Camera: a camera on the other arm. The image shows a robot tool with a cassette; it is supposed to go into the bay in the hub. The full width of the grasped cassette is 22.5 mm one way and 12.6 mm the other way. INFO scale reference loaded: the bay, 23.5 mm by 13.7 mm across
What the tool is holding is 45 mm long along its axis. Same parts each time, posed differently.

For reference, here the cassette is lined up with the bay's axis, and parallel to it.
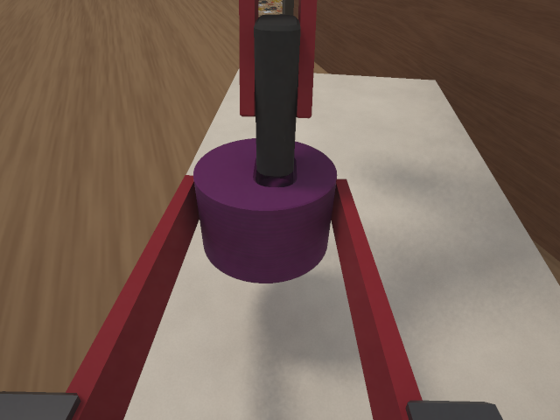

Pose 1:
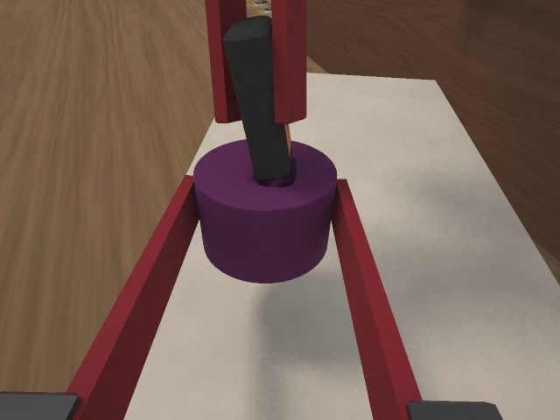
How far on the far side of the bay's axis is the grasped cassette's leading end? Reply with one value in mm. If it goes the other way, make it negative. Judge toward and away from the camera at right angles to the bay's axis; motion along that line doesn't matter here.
-0.3
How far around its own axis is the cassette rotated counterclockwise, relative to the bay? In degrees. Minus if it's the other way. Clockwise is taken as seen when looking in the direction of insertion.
-4
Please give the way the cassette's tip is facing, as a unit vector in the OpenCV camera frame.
[0.15, 0.76, 0.63]

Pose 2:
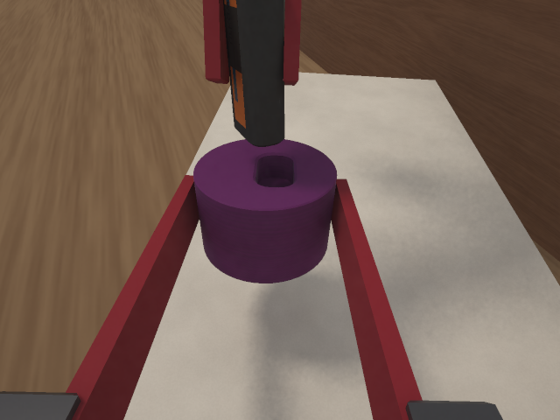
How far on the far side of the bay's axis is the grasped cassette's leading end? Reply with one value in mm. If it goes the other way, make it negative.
1.7
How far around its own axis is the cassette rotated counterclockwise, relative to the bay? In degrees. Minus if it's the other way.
26
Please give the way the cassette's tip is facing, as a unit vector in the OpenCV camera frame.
[0.01, 0.81, 0.59]

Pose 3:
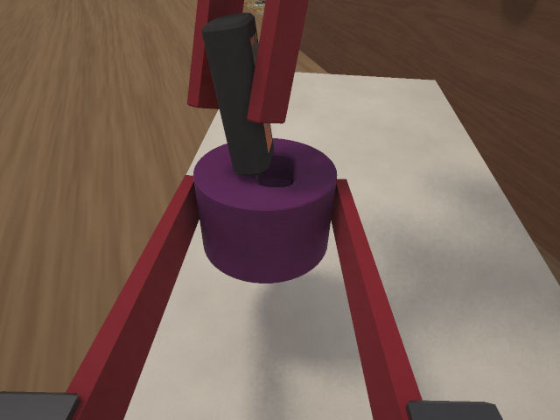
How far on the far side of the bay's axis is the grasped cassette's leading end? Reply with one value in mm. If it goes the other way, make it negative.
0.7
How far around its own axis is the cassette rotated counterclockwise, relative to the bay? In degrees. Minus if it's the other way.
-6
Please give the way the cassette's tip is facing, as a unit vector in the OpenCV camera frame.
[0.12, 0.80, 0.58]

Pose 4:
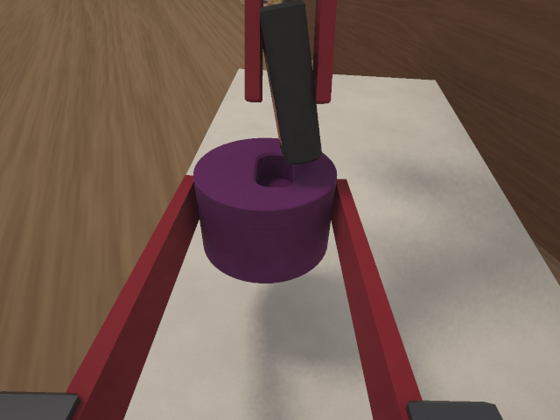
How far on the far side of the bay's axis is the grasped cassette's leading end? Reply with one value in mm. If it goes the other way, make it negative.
-0.5
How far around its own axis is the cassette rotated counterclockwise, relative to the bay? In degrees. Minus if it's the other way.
8
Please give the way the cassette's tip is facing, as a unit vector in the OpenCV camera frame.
[0.16, 0.86, 0.48]

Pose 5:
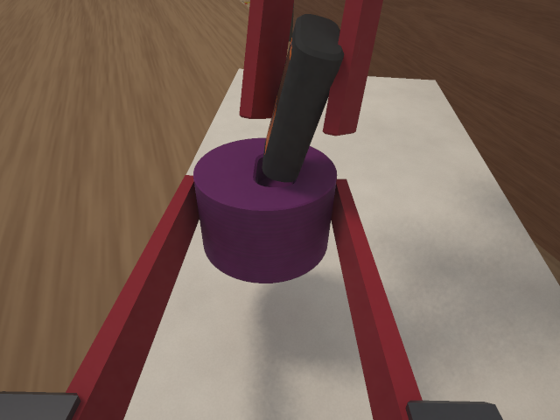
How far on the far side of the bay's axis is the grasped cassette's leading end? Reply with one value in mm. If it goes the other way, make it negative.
-1.0
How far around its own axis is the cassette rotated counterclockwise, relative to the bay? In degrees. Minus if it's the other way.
0
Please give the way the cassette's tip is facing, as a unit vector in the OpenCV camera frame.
[-0.22, 0.61, 0.76]

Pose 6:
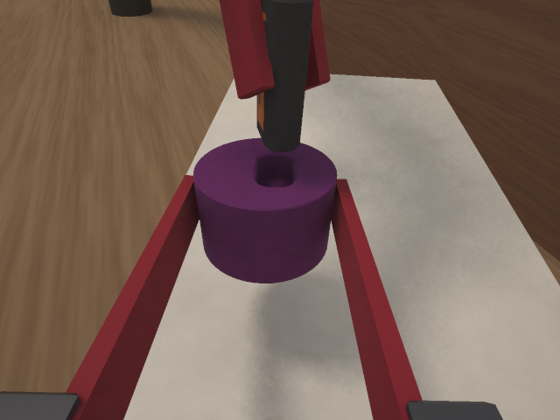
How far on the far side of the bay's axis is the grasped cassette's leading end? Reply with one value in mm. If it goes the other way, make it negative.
6.3
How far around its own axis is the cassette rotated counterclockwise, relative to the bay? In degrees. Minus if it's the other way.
15
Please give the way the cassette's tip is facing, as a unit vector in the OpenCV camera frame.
[-0.05, 0.76, 0.65]

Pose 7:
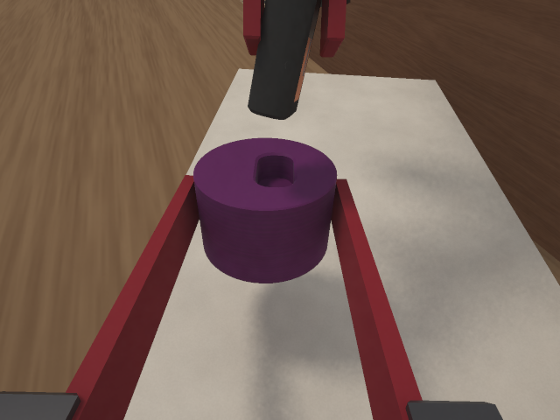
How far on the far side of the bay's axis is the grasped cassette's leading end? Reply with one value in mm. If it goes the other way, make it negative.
-7.2
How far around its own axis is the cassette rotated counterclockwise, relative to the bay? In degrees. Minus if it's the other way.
-12
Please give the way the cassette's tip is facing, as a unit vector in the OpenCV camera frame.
[-0.21, 0.88, 0.42]
